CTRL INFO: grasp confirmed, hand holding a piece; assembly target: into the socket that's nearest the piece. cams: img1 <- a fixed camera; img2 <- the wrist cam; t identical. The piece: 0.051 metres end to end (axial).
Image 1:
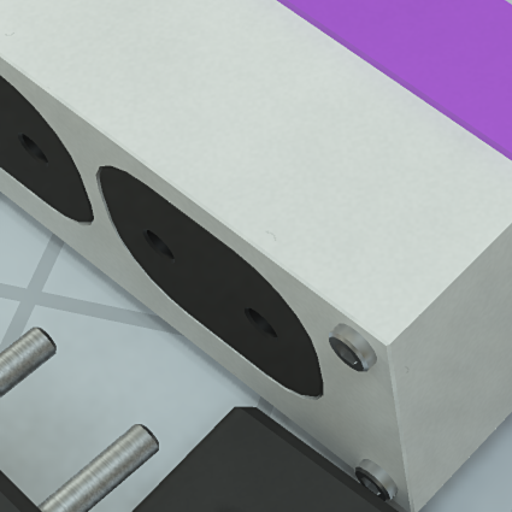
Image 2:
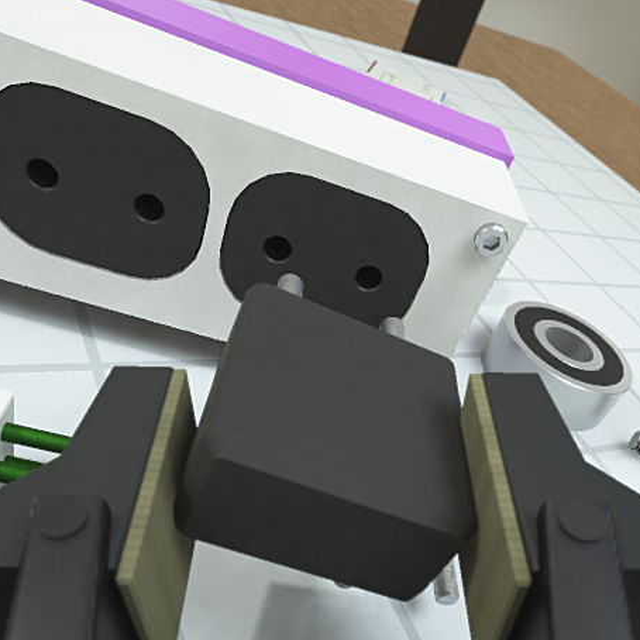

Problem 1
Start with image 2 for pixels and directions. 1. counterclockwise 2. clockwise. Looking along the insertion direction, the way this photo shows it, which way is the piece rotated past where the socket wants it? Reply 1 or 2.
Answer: 2
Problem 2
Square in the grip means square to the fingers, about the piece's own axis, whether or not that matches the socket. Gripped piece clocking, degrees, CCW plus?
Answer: -22°
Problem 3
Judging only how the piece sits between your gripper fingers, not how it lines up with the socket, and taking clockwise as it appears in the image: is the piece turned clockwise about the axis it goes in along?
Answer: Yes
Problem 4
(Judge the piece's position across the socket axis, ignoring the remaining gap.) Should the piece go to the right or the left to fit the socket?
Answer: It should go to the left.
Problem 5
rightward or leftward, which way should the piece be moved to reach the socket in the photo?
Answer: leftward
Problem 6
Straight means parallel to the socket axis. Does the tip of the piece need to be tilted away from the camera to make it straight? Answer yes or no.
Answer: no
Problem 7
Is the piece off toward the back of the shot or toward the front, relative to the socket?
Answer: Toward the front
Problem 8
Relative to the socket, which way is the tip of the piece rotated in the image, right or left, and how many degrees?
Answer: Right, 2 degrees
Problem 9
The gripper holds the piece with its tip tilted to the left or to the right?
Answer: The tip is tilted to the right.
